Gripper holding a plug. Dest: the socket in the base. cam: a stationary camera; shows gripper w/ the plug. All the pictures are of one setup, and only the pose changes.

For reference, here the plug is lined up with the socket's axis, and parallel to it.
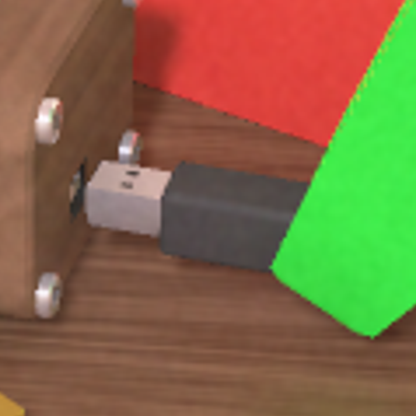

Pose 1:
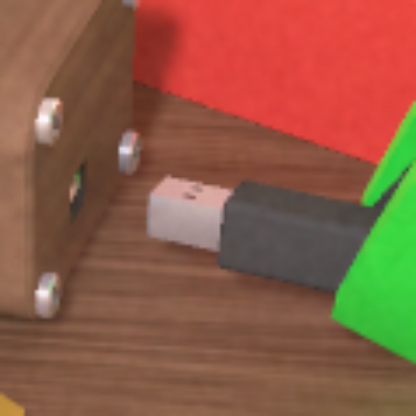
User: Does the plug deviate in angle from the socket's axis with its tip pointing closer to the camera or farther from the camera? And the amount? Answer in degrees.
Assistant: Farther, 3 degrees
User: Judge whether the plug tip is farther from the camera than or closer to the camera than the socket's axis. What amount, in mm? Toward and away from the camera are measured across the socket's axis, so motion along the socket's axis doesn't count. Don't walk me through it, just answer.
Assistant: Farther, 1.5 mm
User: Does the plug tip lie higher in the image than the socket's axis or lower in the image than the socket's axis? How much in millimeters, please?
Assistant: Lower, 0.4 mm
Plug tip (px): [155, 207]
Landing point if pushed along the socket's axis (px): [80, 194]
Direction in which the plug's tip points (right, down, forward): [-0.95, -0.23, 0.22]
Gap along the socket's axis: 11.9 mm
